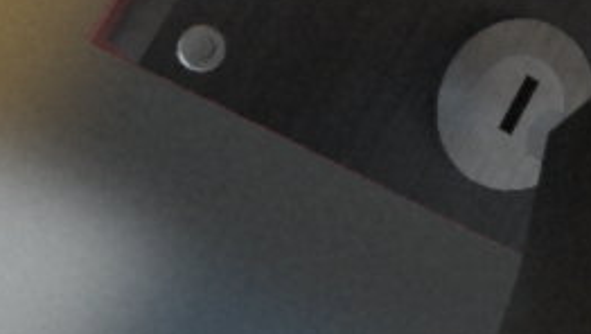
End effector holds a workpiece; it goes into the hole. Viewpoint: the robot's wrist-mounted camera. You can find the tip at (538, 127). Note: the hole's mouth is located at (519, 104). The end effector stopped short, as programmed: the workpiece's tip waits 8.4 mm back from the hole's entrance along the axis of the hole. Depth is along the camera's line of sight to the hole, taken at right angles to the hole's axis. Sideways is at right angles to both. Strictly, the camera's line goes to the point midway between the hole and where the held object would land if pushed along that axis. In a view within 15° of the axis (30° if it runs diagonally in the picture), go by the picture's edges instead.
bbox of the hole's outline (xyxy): [497, 74, 539, 135]
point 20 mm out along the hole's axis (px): (583, 128)
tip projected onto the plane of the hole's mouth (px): (512, 117)
